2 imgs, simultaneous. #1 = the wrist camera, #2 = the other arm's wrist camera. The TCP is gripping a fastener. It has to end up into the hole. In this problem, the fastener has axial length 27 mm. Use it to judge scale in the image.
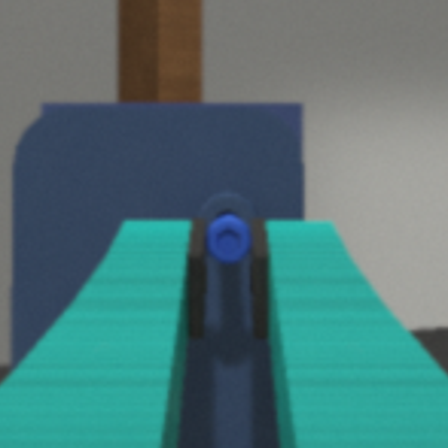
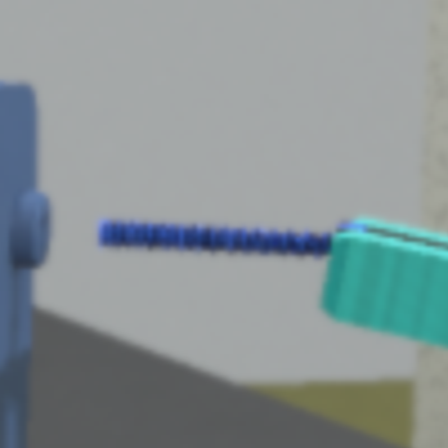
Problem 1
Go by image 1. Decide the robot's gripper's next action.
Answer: It's lined up and straight, so slide it straight in.

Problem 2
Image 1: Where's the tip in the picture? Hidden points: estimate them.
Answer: [228, 226]

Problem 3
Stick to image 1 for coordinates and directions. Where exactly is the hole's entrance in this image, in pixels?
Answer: [227, 224]

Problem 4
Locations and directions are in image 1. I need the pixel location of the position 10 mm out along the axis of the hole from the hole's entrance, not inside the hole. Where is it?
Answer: [227, 228]

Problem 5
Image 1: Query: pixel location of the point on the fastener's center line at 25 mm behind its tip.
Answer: [228, 239]

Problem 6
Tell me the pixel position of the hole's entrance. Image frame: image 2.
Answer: [44, 230]

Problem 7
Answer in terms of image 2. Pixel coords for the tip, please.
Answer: [100, 233]

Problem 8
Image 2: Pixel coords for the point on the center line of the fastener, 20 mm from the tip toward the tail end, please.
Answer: [296, 244]

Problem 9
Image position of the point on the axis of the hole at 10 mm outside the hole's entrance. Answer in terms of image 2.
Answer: [141, 235]

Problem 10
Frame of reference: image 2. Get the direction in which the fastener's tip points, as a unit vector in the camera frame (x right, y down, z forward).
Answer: [-0.99, -0.03, 0.15]

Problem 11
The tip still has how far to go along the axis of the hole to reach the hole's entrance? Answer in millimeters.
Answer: 5.8 mm

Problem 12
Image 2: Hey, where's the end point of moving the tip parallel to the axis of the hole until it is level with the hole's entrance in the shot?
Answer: [45, 230]

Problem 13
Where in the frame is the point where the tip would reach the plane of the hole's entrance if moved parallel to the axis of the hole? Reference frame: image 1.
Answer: [228, 224]
